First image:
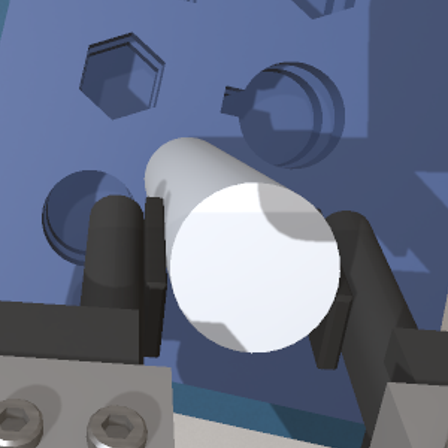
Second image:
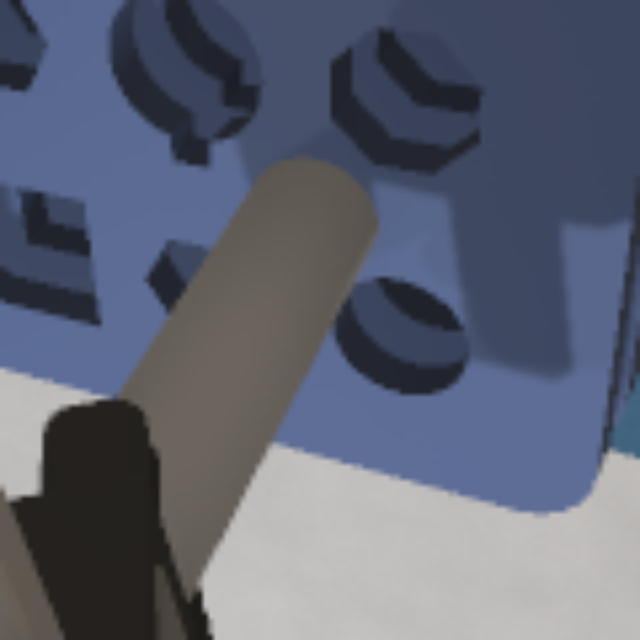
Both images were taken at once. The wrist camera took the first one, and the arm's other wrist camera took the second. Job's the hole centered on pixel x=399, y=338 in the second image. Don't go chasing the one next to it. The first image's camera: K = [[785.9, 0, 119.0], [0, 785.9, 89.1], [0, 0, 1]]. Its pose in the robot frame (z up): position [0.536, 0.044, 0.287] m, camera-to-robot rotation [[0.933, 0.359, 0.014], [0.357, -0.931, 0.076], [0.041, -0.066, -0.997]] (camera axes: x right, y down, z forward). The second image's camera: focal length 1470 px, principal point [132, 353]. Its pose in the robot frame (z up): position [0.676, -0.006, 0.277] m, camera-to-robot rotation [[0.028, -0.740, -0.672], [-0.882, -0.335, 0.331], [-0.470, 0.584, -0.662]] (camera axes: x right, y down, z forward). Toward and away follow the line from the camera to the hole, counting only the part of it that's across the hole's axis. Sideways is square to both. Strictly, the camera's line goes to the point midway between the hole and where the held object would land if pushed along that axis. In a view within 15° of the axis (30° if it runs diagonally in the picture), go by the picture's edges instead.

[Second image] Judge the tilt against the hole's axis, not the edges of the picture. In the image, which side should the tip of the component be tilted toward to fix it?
Right
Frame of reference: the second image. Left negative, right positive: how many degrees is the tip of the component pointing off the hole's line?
-4°
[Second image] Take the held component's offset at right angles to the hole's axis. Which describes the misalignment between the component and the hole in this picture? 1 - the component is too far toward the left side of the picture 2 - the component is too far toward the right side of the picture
1
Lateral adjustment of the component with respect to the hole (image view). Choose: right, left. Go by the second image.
Right
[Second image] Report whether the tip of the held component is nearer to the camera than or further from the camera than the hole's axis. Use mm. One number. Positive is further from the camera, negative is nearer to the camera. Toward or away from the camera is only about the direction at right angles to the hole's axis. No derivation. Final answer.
-10.6
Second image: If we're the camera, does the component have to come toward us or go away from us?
away from us
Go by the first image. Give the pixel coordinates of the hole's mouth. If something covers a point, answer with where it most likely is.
[89, 218]
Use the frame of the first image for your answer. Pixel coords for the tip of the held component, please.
[187, 180]
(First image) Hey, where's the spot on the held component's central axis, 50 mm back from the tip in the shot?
[218, 220]
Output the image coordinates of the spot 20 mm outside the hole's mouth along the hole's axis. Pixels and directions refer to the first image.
[90, 228]
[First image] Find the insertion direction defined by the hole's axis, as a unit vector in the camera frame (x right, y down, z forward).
[-0.04, 0.07, 1.00]
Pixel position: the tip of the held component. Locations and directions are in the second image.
[313, 215]
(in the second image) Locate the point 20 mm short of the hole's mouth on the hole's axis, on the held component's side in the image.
[344, 427]
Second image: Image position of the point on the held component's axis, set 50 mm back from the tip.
[168, 466]
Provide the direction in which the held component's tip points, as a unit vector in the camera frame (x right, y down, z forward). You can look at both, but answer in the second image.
[0.40, -0.62, 0.68]
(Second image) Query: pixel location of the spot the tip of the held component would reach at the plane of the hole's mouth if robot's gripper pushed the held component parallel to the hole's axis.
[315, 212]
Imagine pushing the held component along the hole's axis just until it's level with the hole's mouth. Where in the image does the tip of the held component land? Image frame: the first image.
[187, 180]
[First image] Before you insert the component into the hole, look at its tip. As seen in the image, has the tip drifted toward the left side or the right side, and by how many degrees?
The right side, 2 degrees
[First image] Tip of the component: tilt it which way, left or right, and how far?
2° to the left
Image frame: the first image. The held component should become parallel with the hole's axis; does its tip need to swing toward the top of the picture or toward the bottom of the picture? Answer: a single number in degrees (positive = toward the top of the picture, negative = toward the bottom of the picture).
-4
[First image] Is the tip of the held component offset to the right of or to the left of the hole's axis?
right
